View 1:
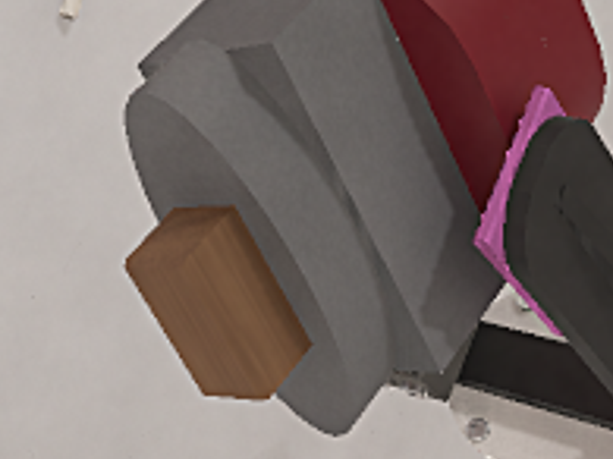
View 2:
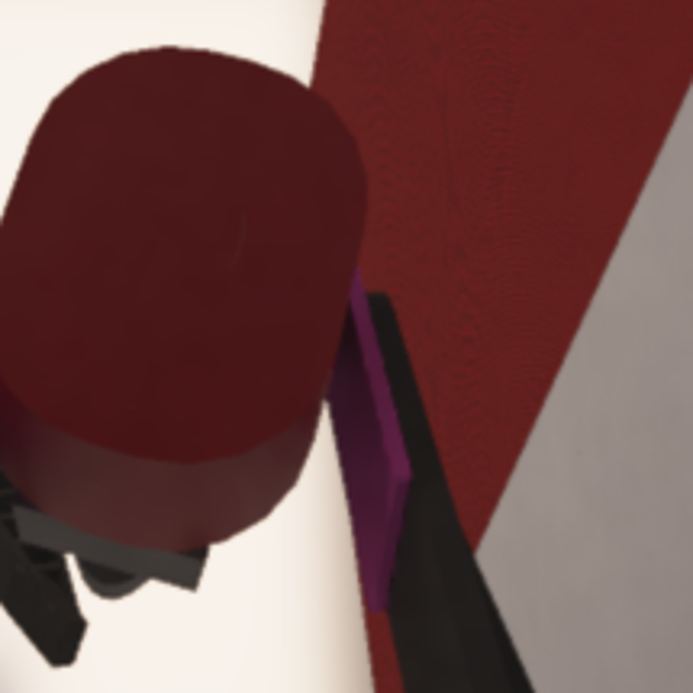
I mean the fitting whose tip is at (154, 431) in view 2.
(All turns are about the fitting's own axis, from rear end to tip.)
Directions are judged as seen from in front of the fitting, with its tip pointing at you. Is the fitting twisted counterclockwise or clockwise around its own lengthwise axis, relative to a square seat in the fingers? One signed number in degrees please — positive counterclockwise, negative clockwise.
+16

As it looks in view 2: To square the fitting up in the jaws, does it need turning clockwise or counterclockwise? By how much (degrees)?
Counterclockwise, 16°

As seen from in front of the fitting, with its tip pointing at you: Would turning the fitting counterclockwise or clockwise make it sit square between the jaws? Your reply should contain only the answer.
Clockwise

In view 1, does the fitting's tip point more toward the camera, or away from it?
Toward
